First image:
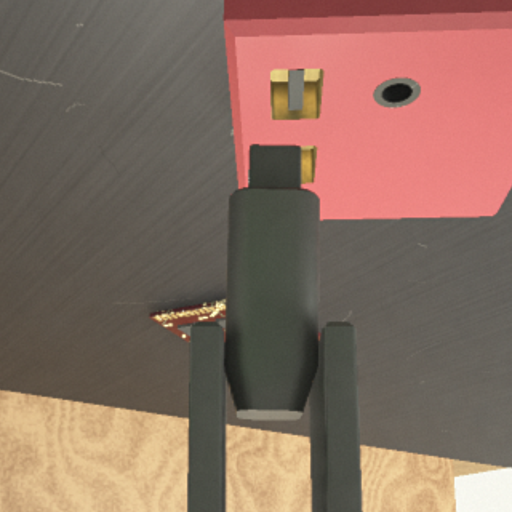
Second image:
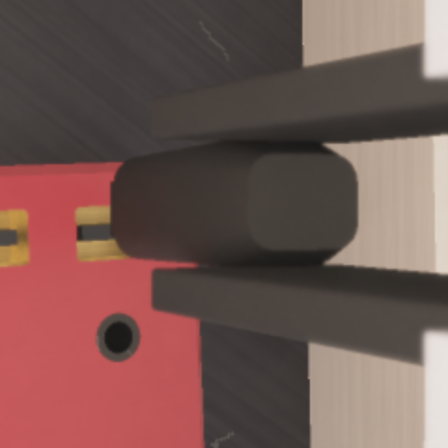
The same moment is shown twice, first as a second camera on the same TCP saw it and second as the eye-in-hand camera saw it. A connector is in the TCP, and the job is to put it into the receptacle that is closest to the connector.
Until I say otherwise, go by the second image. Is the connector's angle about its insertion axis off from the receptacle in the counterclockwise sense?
No.
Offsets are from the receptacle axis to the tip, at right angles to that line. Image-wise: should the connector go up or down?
Down
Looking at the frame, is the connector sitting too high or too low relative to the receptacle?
Too high
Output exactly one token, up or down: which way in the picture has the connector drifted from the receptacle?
up
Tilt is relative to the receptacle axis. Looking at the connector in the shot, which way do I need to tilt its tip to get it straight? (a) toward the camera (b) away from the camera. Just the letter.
a
